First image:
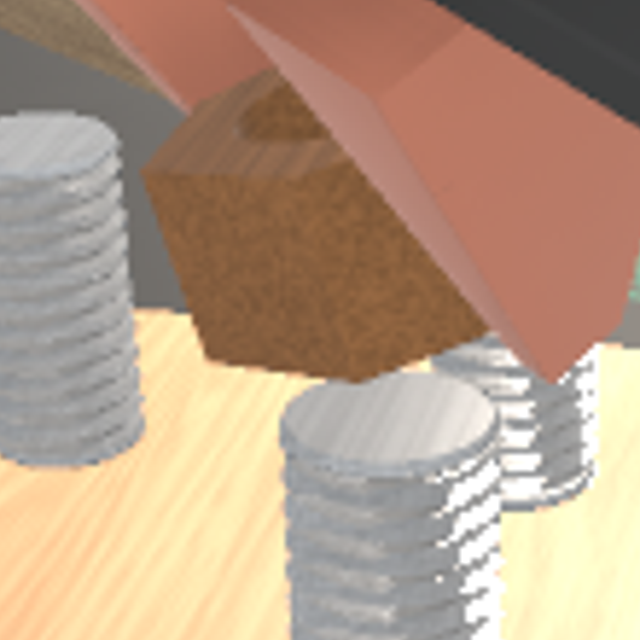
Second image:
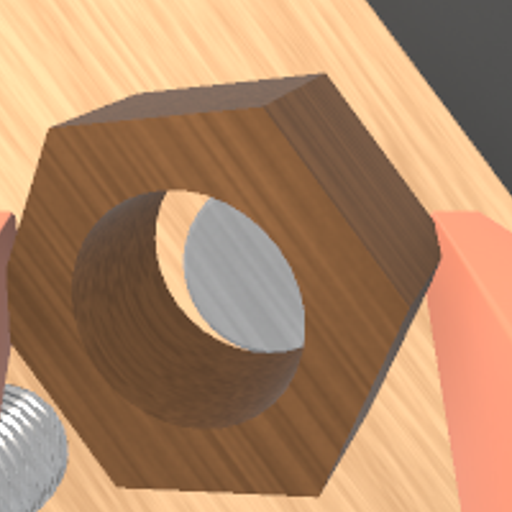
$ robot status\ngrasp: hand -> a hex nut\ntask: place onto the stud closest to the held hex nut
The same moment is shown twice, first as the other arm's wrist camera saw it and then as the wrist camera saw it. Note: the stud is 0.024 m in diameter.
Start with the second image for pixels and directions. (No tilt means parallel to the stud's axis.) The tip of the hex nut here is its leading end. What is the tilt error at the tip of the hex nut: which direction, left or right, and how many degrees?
Right, 11°
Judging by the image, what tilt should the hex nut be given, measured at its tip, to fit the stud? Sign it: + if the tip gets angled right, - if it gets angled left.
-11°
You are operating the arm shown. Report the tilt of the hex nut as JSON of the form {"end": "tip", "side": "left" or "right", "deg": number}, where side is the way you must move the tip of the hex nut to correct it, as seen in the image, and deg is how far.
{"end": "tip", "side": "left", "deg": 11}
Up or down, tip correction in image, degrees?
Down 10°
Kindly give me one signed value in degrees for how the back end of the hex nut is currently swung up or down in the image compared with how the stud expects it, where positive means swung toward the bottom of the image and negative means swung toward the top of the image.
+10°
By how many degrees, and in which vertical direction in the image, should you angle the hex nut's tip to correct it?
10° down
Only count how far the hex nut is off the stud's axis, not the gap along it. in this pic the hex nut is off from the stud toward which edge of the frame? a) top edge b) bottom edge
a
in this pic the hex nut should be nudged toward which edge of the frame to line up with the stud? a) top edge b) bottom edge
b
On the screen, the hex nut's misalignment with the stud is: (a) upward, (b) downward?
(a) upward
